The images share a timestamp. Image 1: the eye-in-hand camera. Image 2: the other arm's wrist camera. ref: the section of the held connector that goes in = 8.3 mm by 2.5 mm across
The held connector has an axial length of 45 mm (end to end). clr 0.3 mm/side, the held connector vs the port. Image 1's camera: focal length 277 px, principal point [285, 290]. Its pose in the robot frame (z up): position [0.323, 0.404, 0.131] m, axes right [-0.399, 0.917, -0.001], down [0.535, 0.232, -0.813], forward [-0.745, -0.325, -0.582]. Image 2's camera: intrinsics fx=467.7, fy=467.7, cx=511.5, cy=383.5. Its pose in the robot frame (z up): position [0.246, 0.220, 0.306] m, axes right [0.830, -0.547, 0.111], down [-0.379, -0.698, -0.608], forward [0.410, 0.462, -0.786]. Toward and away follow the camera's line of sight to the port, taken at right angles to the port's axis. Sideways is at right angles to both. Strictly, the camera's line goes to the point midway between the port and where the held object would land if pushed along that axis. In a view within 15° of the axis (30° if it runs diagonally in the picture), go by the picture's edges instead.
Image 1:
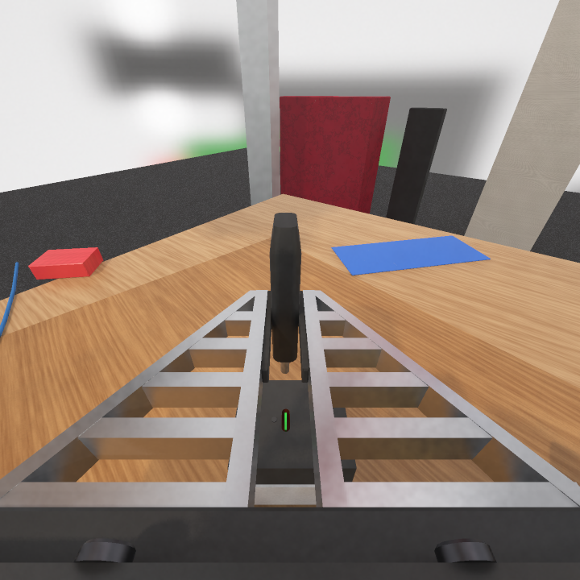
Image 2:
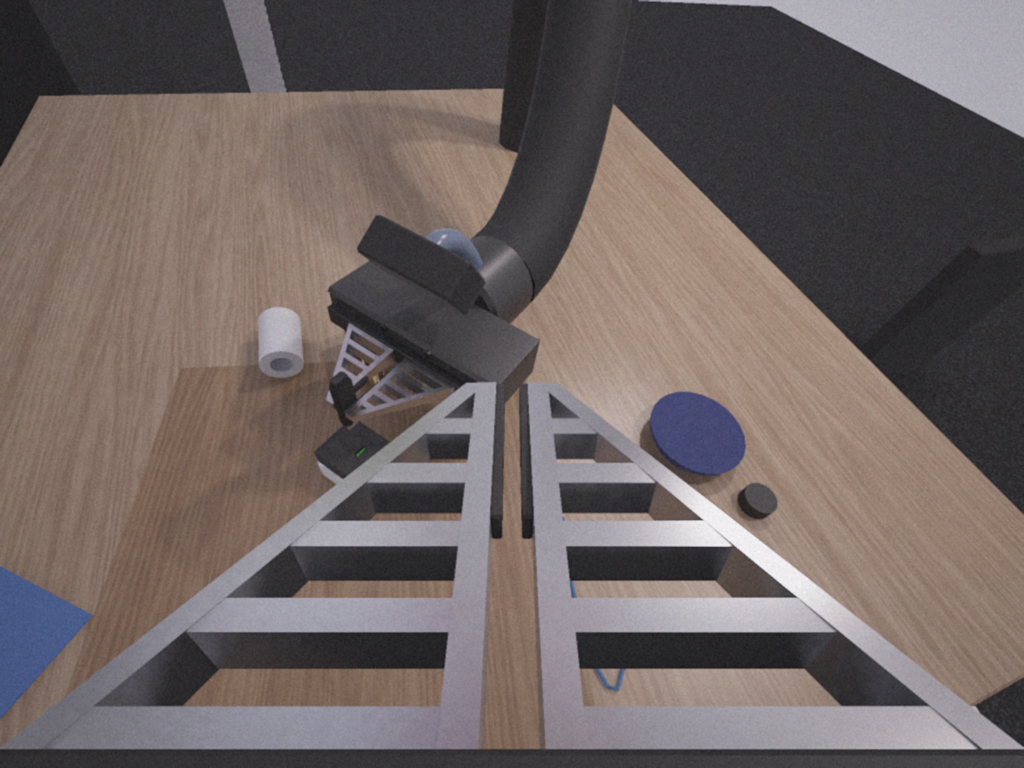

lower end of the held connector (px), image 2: [353, 424]
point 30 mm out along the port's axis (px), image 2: [353, 426]
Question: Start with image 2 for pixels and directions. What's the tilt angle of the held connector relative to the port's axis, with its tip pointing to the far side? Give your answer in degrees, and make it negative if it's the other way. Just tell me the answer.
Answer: 0
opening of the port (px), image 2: [360, 451]
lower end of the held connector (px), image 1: [285, 363]
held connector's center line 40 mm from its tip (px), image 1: [285, 243]
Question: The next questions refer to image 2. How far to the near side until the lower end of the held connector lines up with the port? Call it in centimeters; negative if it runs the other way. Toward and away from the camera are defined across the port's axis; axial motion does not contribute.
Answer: -0.02
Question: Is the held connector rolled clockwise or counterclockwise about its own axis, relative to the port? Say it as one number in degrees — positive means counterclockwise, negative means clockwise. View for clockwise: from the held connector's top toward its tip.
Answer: 0
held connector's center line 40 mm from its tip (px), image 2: [340, 384]
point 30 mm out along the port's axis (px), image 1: [285, 367]
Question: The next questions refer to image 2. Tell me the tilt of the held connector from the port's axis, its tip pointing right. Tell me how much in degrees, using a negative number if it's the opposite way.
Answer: 1
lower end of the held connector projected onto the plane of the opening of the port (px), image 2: [360, 451]
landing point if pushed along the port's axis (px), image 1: [285, 419]
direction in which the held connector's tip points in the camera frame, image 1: [0.00, 0.82, 0.57]
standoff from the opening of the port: 3.19 cm
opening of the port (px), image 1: [285, 419]
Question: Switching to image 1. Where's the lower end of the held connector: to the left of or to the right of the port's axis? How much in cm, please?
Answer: left, 0.02 cm
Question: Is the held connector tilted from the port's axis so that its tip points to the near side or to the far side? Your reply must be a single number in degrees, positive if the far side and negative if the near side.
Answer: -1
